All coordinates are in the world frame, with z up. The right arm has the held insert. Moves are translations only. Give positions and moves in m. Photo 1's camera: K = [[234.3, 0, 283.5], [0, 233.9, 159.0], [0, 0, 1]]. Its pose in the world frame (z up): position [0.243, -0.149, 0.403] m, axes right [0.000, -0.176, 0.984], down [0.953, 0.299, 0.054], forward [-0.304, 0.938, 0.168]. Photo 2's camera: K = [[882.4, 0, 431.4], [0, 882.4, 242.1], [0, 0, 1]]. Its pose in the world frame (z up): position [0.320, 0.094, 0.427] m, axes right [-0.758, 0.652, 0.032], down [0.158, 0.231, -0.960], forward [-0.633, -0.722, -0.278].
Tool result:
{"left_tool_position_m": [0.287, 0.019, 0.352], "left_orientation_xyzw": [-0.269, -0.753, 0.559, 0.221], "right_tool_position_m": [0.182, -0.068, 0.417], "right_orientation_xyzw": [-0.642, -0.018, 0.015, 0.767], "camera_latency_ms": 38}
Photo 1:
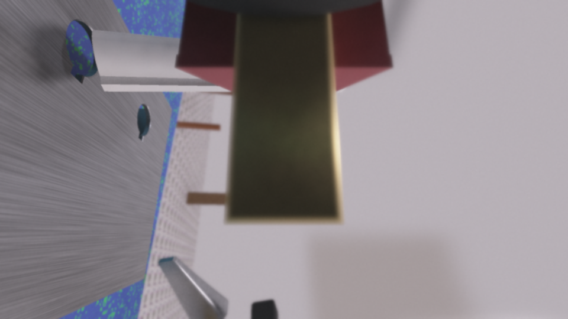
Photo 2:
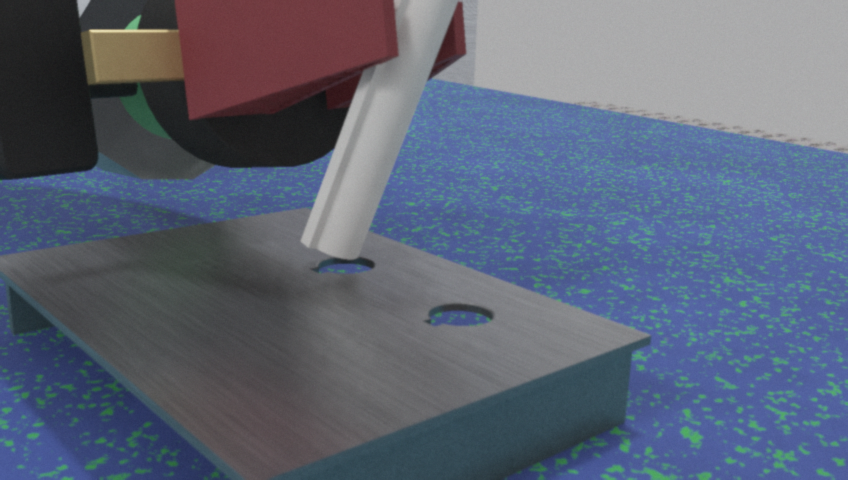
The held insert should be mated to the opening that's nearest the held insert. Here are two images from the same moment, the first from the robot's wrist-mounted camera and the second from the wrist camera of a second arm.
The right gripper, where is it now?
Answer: [0.182, -0.068, 0.417]
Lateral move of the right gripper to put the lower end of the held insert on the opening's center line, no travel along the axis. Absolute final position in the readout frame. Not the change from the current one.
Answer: [0.179, -0.067, 0.417]
